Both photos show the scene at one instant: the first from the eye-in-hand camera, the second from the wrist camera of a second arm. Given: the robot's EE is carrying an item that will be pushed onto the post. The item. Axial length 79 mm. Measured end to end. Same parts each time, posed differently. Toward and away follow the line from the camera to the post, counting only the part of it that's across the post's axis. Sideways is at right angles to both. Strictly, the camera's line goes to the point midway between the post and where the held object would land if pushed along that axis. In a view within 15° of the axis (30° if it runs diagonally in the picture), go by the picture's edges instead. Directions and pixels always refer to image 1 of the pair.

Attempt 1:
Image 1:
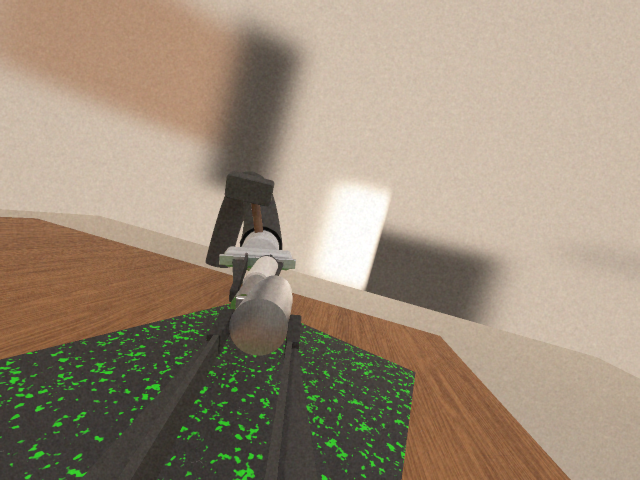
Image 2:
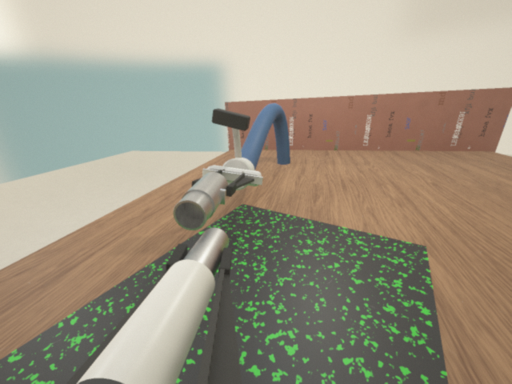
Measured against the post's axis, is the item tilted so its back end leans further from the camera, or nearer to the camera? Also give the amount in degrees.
Nearer, 7 deg
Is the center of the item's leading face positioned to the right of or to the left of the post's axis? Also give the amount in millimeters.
Right, 18.5 mm
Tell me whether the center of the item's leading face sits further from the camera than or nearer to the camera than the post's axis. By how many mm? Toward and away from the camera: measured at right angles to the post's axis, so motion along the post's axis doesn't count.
Nearer, 25.4 mm
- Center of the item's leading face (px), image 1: x=274, y=292

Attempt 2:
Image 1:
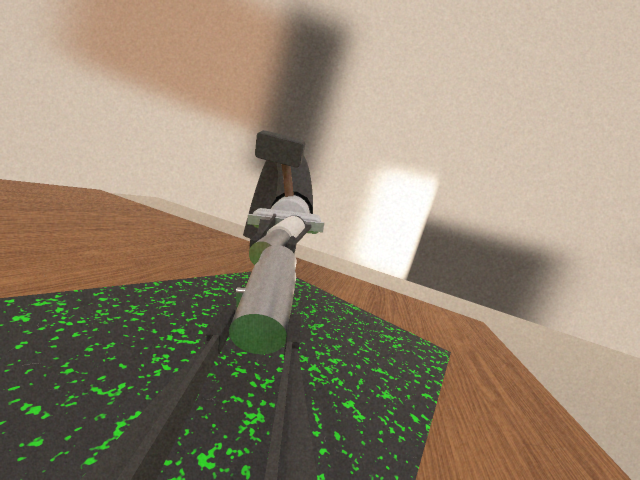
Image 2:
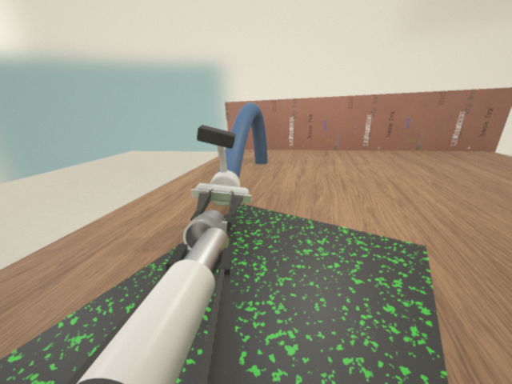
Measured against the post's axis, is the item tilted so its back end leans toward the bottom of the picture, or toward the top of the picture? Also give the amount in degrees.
Down, 16 deg
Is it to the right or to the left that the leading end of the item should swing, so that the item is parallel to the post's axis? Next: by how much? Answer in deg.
Right, 6 deg
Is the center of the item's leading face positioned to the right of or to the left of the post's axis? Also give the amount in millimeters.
Right, 15.2 mm
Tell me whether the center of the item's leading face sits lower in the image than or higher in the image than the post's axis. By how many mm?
Lower, 2.9 mm
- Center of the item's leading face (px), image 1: x=278, y=260

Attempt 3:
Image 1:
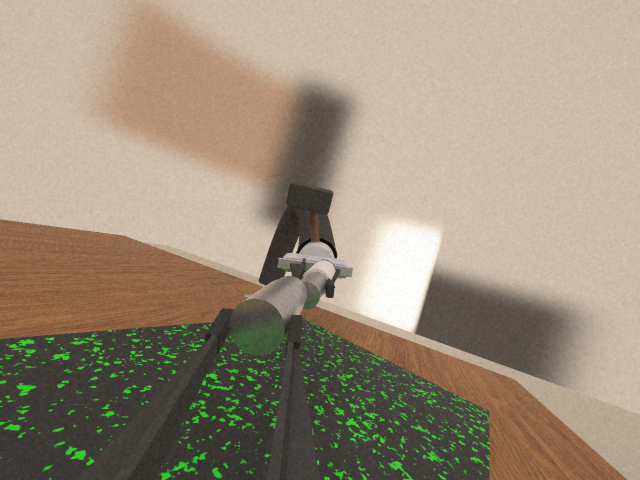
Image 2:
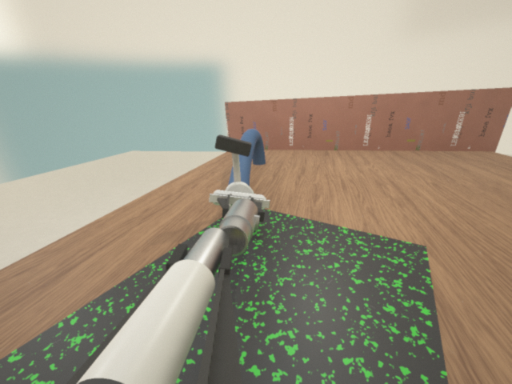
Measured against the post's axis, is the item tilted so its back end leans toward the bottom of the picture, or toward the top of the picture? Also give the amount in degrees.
0 deg
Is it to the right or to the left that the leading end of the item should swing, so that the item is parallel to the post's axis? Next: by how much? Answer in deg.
0 deg
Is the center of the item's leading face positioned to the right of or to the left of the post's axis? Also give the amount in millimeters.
Left, 13.7 mm
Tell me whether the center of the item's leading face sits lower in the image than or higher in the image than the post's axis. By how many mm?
Higher, 2.3 mm
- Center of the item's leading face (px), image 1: x=290, y=293

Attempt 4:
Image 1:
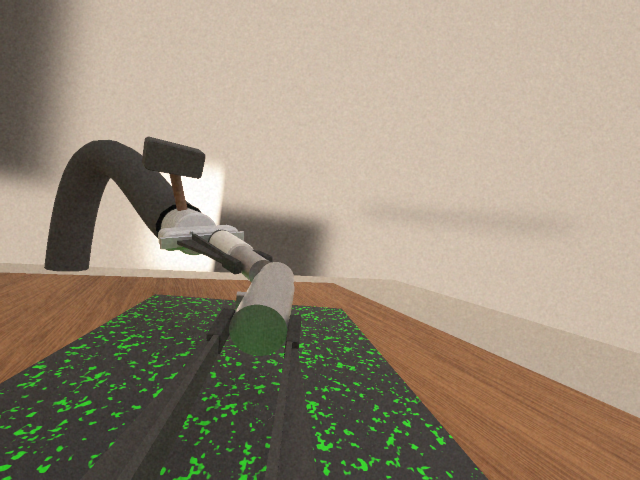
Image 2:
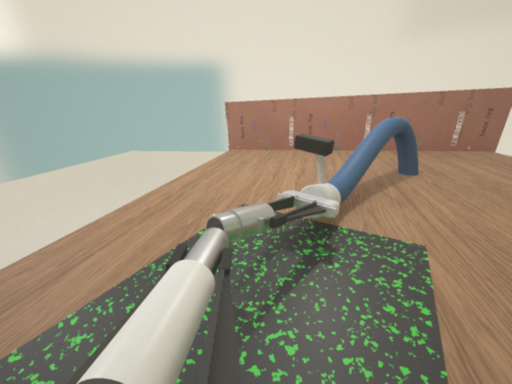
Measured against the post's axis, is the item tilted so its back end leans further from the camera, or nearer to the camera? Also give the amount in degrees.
Nearer, 26 deg
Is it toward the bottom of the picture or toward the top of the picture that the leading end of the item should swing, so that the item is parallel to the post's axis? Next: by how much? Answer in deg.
Down, 23 deg
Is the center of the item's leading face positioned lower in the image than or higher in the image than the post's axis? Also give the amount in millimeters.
Higher, 3.7 mm
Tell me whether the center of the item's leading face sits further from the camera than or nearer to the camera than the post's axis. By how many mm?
Further, 4.1 mm
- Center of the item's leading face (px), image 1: x=276, y=278

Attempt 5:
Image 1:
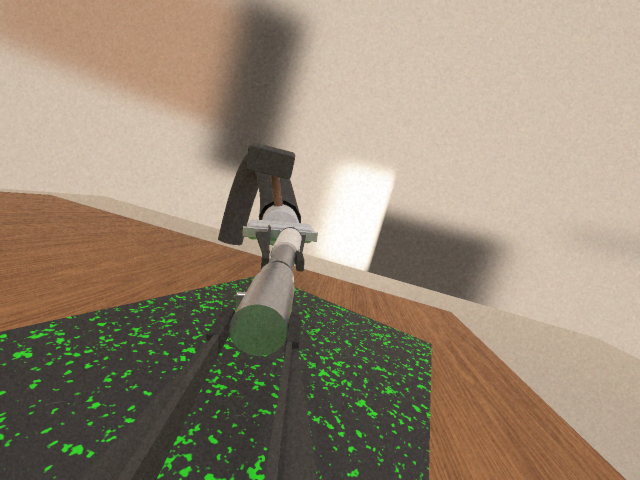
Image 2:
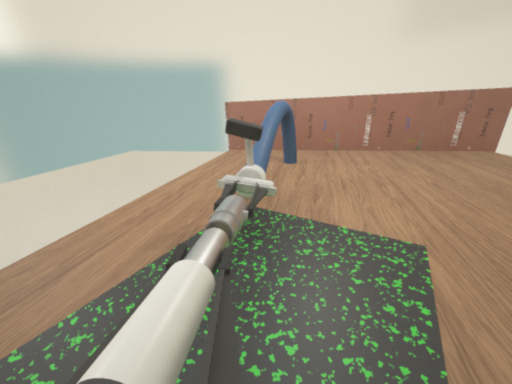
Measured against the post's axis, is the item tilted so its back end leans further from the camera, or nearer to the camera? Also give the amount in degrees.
0 deg
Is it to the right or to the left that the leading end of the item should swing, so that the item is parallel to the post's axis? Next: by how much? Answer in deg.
0 deg
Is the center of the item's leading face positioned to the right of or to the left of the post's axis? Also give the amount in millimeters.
0.0 mm
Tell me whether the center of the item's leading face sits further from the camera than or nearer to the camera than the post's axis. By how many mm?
0.0 mm
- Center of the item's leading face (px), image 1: x=276, y=278
